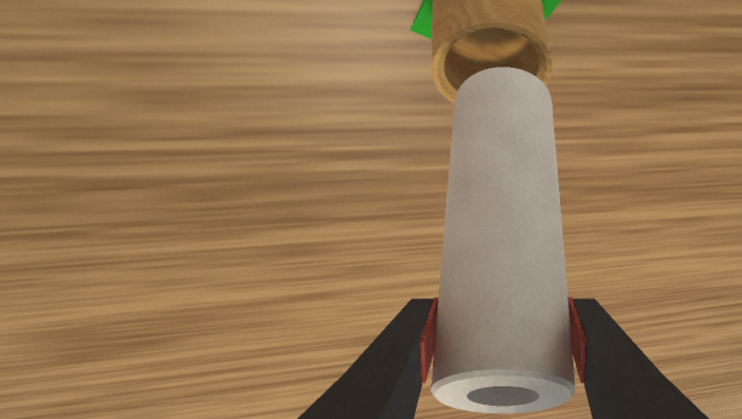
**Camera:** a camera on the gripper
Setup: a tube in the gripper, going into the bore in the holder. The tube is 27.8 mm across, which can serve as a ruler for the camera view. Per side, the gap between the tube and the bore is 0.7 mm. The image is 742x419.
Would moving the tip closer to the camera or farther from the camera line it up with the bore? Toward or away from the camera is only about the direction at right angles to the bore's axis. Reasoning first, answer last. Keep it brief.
Tip at [503, 106], bore at [492, 72]
Gap along the axis ≈ 15.1 mm
Pushed straight in, it lands at [499, 68]
Its miss has a component of 3.1 px closer to the camera
Scale that way ≈ 2.46 px/mm
Offset = 3.1 / 2.46 = 1.3 mm
=> Farther
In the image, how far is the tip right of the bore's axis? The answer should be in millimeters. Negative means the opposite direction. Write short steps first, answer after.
Tip at [503, 106], bore at [492, 72]
Gap along the axis ≈ 15.1 mm
Pushed straight in, it lands at [499, 68]
Its miss has a component of 7.5 px right
Scale that way ≈ 3.31 px/mm
Offset = 7.5 / 3.31 = 2.3 mm
=> 2.3
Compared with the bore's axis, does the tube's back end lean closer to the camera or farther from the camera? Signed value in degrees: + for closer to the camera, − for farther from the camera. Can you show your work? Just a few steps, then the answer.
Tip at [503, 106]
50 mm back along its center line: [503, 258]
If it were straight, that would be at [518, 267]
The difference has a component of 8.6 px closer to the camera
At about 1.76 px/mm, that's 8.6 / 1.76 = 4.9 mm
Its back end leans asin(4.9 / 50) = 6° that way, so its tip points farther from the camera
=> 6
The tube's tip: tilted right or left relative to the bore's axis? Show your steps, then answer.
Tip at [503, 106]
50 mm back along its center line: [503, 258]
If it were straight, that would be at [518, 267]
The difference has a component of 14.1 px left
At about 4.32 px/mm, that's 14.1 / 4.32 = 3.3 mm
Its back end leans asin(3.3 / 50) = 4° that way, so its tip points right
=> Right
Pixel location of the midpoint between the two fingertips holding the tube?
[503, 314]
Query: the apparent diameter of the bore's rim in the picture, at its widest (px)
96 px
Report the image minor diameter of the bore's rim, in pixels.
71 px
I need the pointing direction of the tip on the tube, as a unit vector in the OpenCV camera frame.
[0.00, -0.81, 0.58]
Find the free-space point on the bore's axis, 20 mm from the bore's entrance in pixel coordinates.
[496, 123]
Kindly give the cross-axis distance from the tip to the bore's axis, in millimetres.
2.6 mm
